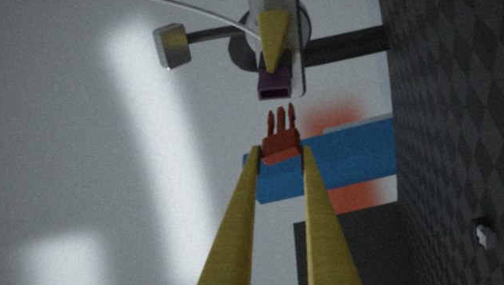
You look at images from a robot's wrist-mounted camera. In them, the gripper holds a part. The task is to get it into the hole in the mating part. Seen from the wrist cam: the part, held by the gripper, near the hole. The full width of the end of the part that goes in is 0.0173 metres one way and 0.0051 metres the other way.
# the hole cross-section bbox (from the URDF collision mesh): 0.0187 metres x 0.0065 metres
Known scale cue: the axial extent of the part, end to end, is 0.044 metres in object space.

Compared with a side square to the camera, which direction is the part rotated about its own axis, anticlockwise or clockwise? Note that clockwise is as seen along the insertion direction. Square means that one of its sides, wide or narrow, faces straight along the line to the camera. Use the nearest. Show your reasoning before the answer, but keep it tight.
Across its tip, its midline runs from (270, 113) to (292, 105)
Square to the camera, that would run from (269, 109) to (293, 109)
So it's rolled about 27° anticlockwise
Final answer: Anticlockwise
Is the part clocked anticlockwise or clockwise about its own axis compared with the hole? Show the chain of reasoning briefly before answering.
Across its tip, its midline runs from (270, 113) to (292, 105)
Matched to the hole, that would run from (269, 110) to (293, 108)
So it's rolled about 20° anticlockwise
Final answer: Anticlockwise
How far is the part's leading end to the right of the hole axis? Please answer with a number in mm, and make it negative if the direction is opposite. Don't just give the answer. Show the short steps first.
Tip at (281, 109), hole at (274, 93)
Gap along the axis ≈ 16.6 mm
Pushed straight in, it lands at (281, 95)
Its miss has a component of 7.6 px to the right
Scale that way ≈ 1.49 px/mm
Offset = 7.6 / 1.49 = 5.1 mm
Final answer: 5.1
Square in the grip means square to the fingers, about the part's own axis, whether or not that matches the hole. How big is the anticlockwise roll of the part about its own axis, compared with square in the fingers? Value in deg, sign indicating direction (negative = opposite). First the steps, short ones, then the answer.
Across its tip, its midline runs from (270, 113) to (292, 105)
Square in the fingers, that would run from (269, 109) to (293, 109)
So it's rolled about 27° anticlockwise
Final answer: 27
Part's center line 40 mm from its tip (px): (280, 151)
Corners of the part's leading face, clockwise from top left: (268, 110), (291, 101), (294, 108), (272, 116)
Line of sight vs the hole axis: 31 deg
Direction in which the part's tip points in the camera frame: [-0.01, -0.70, 0.72]
